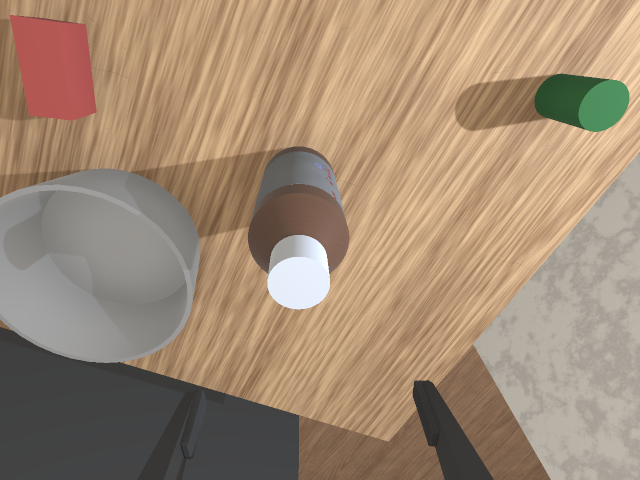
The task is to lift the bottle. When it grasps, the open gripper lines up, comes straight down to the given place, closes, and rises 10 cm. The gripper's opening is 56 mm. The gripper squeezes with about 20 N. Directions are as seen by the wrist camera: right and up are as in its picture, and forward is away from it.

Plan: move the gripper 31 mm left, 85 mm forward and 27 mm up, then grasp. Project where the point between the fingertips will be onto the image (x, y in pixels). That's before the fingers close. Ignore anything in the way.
[251, 267]

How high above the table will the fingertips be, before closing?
120 mm

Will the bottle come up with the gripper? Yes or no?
No
